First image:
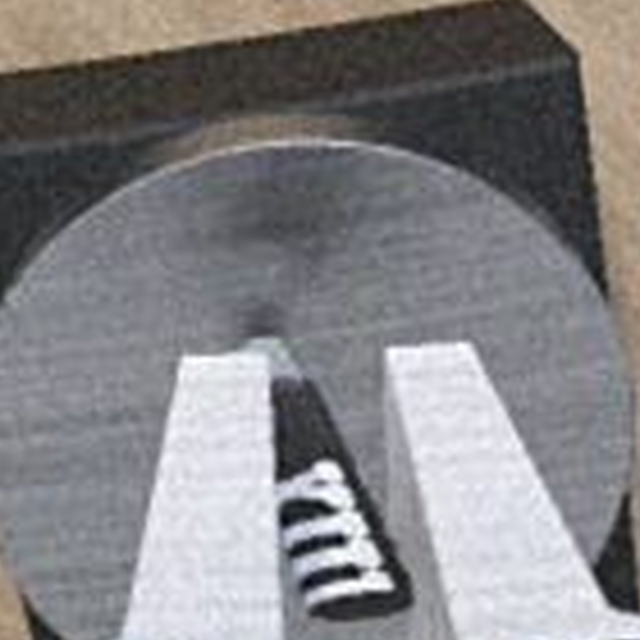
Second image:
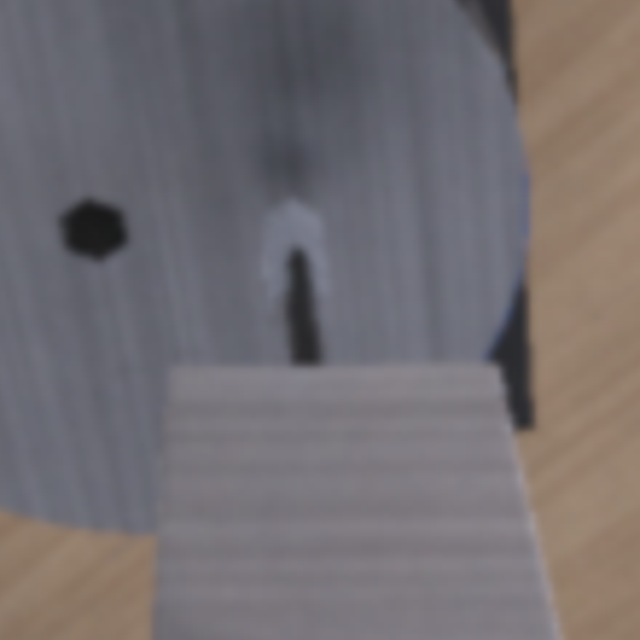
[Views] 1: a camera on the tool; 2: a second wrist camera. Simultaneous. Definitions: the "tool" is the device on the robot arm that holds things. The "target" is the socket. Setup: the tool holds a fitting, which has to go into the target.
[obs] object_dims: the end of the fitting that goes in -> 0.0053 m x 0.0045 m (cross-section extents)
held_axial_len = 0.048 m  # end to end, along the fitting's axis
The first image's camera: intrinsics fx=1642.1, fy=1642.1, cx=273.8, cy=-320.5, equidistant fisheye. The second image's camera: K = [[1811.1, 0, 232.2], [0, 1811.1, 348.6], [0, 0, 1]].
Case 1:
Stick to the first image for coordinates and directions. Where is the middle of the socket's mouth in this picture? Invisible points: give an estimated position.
(300, 488)
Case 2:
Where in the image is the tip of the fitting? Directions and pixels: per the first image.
(263, 360)
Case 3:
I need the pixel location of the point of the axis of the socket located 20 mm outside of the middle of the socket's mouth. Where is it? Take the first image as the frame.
(309, 592)
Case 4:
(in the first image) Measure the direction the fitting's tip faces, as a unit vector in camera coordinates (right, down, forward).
[-0.14, 0.07, 0.99]
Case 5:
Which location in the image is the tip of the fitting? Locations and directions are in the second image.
(291, 226)
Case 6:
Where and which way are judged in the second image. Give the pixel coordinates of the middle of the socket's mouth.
(93, 230)
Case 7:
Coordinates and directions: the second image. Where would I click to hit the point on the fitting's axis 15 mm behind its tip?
(305, 349)
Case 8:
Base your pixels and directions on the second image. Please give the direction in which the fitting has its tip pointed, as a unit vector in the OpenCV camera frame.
[-0.05, -0.65, 0.76]
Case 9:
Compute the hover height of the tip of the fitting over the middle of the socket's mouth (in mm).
4.9 mm
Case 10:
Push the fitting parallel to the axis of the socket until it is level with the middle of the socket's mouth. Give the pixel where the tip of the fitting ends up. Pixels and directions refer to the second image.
(289, 195)
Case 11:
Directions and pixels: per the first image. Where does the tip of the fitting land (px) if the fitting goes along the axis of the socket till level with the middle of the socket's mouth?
(262, 340)
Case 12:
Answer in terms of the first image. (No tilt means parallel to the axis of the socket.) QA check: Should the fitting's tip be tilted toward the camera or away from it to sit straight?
The tip should be tilted 2.8° toward the camera.
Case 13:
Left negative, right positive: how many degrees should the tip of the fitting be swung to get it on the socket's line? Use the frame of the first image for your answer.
6.7°
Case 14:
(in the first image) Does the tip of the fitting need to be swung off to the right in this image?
Yes.
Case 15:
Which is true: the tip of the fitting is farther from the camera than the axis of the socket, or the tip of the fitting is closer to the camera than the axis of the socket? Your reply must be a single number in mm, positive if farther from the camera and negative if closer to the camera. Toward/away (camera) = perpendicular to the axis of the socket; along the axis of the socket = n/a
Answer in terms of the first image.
-16.2
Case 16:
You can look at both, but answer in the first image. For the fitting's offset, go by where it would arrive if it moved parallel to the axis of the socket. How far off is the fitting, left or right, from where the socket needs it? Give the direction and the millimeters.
2.5 mm left
